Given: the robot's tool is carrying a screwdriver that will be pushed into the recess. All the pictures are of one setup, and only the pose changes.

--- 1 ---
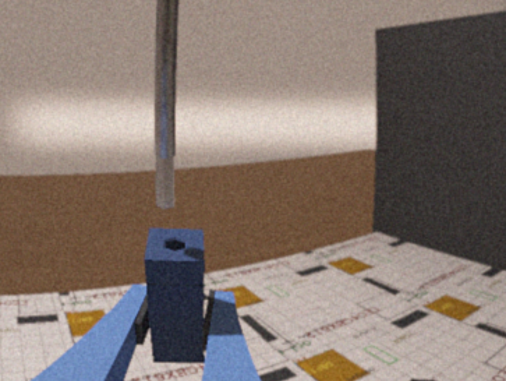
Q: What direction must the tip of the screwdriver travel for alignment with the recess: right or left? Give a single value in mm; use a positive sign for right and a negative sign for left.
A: +1.7
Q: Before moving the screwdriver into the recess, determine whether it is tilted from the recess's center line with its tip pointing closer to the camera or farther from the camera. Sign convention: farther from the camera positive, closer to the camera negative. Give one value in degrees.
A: 0
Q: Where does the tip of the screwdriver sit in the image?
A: (165, 204)
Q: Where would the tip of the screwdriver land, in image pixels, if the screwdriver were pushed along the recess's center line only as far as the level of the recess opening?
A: (166, 243)
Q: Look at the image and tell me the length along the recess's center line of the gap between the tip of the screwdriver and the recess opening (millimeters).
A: 8.3

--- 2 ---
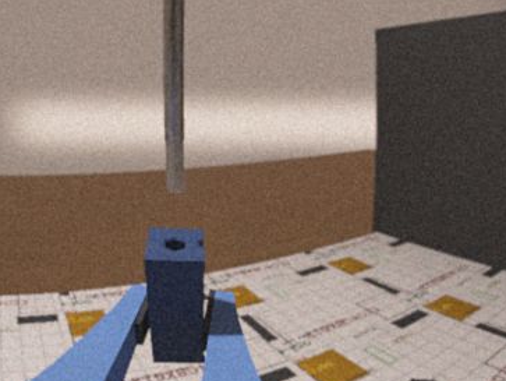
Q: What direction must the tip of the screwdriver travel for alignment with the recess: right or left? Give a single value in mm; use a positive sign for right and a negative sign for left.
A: -0.3
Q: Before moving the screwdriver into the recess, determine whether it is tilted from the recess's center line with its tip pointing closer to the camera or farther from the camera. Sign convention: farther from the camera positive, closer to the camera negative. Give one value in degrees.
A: -1
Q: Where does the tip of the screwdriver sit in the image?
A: (176, 189)
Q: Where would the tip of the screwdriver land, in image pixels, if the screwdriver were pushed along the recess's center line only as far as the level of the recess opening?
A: (176, 233)
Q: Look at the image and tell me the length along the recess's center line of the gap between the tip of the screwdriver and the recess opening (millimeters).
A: 9.8

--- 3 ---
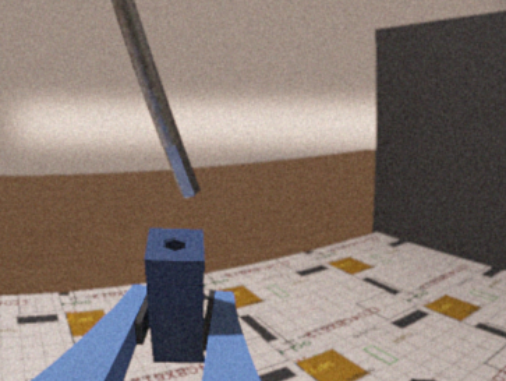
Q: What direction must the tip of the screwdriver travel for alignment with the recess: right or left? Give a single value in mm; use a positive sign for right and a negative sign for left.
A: -3.0
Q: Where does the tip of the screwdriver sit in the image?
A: (191, 193)
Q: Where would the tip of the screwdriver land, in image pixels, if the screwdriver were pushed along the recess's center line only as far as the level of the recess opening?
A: (191, 248)
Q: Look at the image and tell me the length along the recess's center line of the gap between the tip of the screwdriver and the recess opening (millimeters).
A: 11.8
